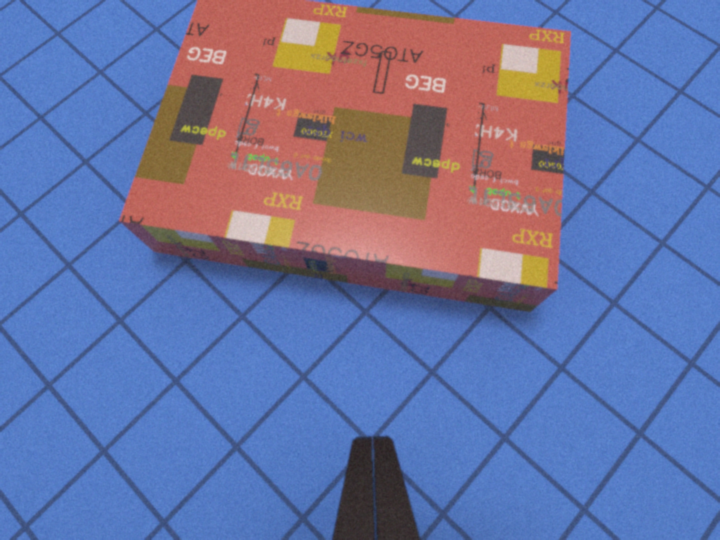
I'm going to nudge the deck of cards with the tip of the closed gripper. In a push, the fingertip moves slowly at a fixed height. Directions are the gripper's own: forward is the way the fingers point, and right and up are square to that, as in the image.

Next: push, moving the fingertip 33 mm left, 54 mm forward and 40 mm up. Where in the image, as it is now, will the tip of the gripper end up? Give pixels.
(231, 168)

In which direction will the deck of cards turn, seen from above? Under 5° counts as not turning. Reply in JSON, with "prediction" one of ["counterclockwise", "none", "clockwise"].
{"prediction": "clockwise"}
